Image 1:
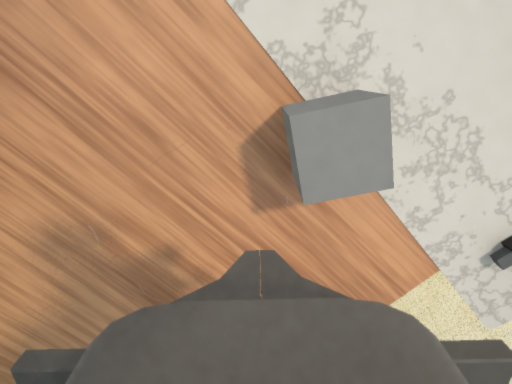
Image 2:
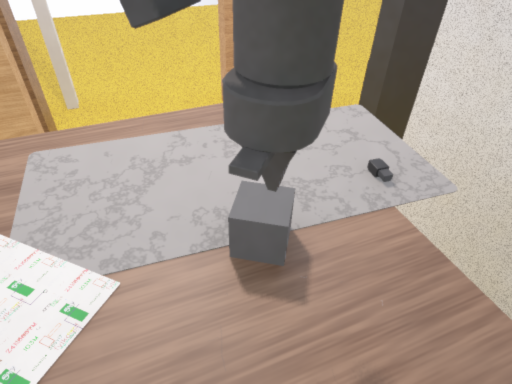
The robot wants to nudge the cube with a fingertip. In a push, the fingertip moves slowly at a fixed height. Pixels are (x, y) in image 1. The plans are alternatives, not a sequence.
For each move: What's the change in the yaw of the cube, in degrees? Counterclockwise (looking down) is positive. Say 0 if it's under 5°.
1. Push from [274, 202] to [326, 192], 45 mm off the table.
25
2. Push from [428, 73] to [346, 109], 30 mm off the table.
27
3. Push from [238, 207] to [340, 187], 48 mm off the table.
33
